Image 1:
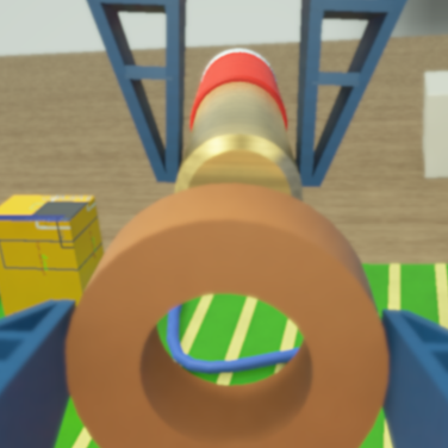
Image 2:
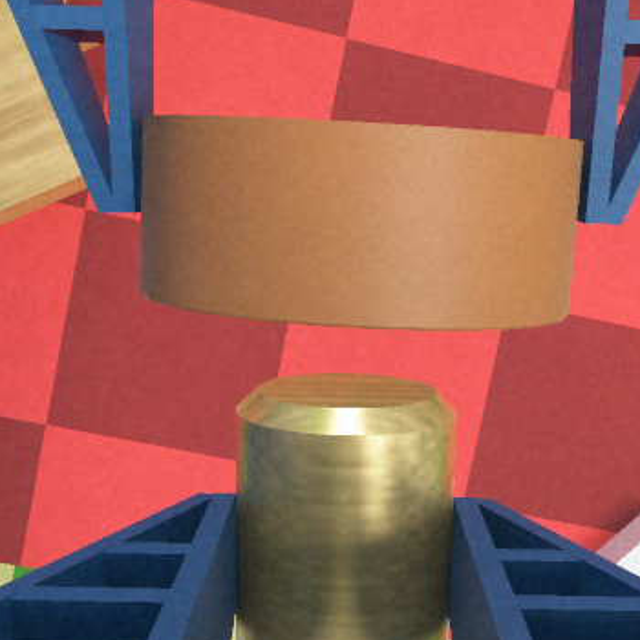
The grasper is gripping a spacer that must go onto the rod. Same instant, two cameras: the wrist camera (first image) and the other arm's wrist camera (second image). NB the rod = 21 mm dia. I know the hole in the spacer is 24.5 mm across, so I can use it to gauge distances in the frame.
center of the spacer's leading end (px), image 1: [231, 319]
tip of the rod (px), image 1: [238, 201]
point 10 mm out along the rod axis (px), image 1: [238, 219]
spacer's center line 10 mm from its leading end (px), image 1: [228, 347]
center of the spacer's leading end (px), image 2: [354, 302]
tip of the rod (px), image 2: [346, 389]
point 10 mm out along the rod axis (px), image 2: [349, 283]
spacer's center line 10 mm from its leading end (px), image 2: [359, 207]
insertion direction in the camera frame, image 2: [-0.02, 0.97, 0.23]
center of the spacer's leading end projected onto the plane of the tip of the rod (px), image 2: [353, 357]
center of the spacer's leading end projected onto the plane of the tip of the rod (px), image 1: [231, 304]
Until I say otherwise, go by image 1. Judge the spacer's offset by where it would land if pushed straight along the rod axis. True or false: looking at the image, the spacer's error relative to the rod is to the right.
False
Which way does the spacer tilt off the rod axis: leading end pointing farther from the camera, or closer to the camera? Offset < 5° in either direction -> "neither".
neither
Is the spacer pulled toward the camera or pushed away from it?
pushed
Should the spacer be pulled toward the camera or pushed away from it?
pulled
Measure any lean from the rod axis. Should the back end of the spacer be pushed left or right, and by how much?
Right, 1.9°
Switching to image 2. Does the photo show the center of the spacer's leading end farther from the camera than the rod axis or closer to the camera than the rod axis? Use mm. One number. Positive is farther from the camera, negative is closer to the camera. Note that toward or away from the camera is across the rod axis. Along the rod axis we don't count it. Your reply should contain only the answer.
18.0
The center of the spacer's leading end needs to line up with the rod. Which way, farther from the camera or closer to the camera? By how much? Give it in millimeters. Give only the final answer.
18.0 mm closer
